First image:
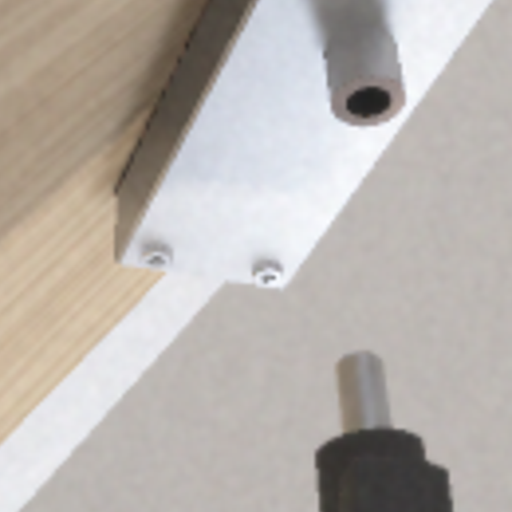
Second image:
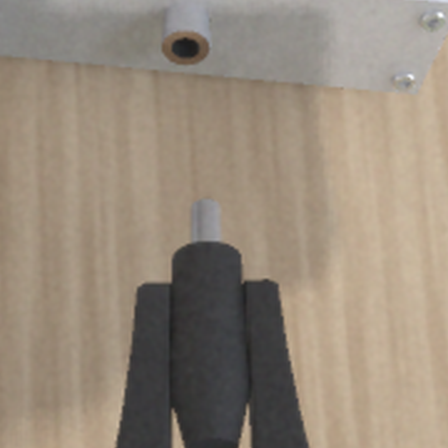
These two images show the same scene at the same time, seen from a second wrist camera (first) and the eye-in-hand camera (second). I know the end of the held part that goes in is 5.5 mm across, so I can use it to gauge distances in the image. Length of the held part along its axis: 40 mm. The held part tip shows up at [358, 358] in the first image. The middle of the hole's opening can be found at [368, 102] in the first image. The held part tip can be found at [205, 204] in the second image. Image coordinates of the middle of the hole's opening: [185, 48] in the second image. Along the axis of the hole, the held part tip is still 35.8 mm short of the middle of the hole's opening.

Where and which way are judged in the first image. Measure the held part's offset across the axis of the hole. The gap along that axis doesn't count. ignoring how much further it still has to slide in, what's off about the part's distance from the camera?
it's too far
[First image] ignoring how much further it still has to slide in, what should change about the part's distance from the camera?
make it closer
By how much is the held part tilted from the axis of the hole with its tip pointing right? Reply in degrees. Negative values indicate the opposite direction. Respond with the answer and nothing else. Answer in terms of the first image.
+0.5
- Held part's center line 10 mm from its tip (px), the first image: [368, 442]
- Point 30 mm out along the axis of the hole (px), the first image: [400, 297]
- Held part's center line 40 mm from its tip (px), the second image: [211, 446]
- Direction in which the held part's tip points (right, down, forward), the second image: [-0.02, -0.70, 0.72]
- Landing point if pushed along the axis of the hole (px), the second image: [205, 63]
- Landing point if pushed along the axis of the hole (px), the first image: [327, 118]
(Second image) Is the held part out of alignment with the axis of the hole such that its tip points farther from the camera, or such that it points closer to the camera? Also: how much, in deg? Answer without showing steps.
Closer, 0.1 degrees
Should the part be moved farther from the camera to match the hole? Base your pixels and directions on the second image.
No
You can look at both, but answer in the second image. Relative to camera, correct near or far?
Near
